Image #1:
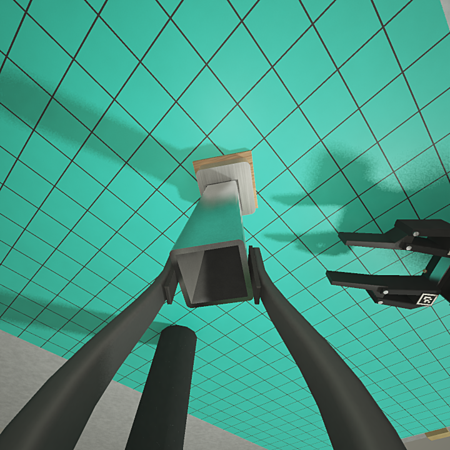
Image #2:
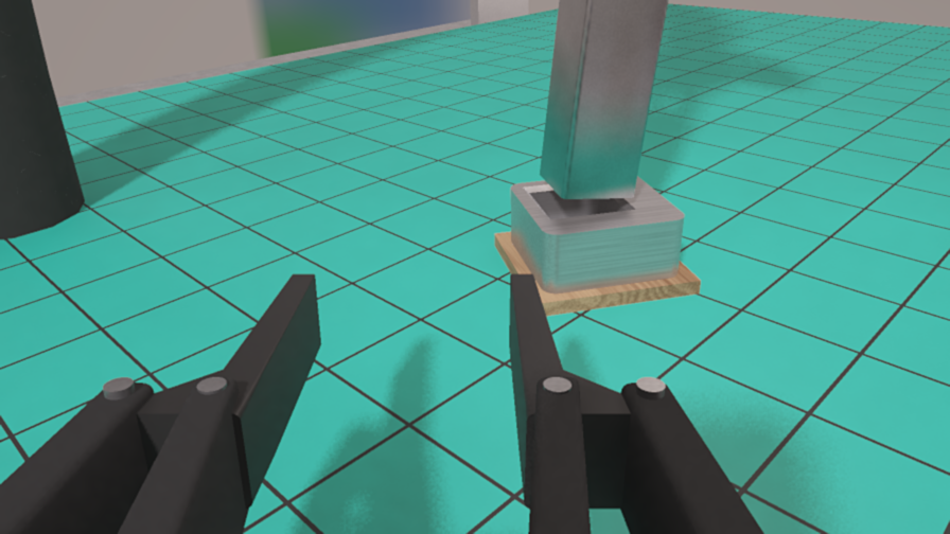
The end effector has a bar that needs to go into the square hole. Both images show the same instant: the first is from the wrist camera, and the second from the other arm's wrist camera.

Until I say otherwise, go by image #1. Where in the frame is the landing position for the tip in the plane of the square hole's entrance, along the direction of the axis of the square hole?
(224, 195)
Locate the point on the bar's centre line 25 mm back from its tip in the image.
(223, 204)
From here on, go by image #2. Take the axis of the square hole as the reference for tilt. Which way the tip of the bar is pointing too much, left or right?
It points too much to the left.
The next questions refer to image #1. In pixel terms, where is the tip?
(223, 197)
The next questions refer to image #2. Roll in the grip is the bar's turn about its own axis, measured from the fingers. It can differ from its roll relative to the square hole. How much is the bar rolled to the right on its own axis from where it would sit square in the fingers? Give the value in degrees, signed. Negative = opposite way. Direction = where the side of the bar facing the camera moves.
10
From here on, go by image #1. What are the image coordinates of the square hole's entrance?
(223, 198)
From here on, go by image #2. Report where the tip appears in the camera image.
(585, 185)
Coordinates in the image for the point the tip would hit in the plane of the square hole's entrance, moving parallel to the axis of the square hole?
(584, 197)
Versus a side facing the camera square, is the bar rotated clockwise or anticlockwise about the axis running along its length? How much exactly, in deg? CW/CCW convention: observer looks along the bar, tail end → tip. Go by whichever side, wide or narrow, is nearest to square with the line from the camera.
anticlockwise, 24 deg
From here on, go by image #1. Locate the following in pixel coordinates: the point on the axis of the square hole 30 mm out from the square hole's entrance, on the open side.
(223, 210)
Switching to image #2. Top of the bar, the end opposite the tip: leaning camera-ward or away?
Away
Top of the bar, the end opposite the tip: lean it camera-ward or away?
Camera-ward
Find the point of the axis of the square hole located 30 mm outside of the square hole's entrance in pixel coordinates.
(580, 125)
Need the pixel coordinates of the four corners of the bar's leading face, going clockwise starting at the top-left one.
(537, 173), (605, 172), (635, 197), (562, 199)
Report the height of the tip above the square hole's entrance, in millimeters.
5.5 mm
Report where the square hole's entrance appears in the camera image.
(577, 197)
